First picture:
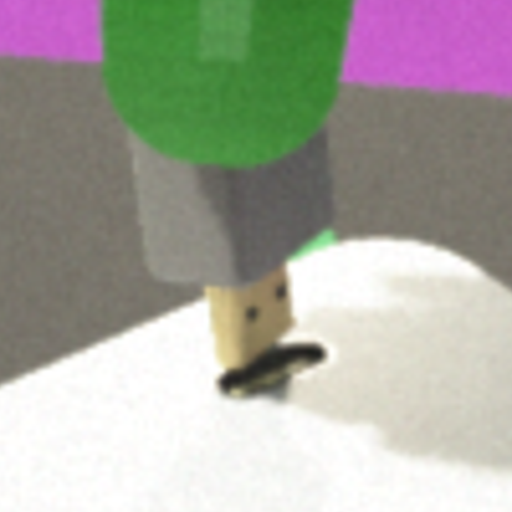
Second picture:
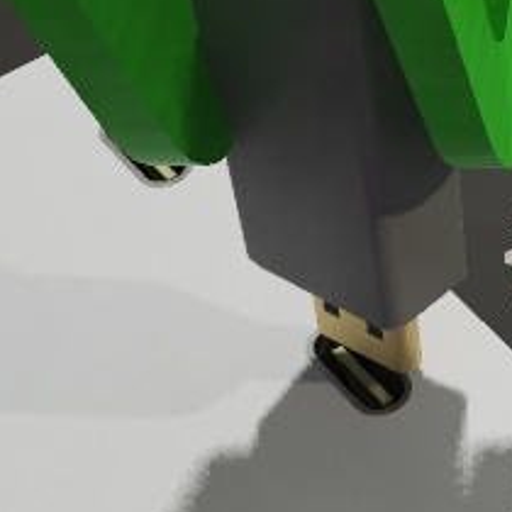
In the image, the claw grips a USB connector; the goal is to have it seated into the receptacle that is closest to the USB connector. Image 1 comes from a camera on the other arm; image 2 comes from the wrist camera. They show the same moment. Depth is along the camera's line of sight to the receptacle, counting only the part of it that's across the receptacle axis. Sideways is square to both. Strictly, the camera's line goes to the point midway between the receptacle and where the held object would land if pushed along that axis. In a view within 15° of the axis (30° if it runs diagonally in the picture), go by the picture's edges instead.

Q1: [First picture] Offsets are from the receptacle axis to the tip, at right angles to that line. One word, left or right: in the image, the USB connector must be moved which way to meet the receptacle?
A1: right
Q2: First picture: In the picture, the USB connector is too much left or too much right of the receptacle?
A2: Too much left
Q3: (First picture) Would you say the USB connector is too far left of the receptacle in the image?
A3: Yes
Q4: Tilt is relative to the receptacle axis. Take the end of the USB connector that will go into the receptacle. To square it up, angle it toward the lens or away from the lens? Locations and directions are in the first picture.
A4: Away from the lens
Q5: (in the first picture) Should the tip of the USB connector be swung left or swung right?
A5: It should be swung left.
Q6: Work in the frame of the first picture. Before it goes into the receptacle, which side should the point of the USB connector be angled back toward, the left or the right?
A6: It should be angled back toward the left.
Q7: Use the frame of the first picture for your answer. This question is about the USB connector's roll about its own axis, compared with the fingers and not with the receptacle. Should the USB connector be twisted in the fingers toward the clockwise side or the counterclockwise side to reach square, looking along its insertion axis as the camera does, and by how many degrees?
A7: the counterclockwise side, 28 degrees
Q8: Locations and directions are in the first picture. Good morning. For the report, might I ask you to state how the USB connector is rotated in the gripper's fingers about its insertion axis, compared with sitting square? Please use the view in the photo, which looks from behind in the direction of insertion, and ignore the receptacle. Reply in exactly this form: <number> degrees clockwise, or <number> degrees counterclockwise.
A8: 28 degrees clockwise
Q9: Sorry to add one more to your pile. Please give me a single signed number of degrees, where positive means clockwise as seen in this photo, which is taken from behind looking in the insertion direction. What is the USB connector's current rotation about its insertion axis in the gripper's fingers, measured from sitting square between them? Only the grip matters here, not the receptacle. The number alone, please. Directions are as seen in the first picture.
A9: 28
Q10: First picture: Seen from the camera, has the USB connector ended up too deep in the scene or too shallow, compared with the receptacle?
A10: Too deep
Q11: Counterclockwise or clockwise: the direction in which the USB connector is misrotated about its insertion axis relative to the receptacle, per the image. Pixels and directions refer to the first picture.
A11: counterclockwise
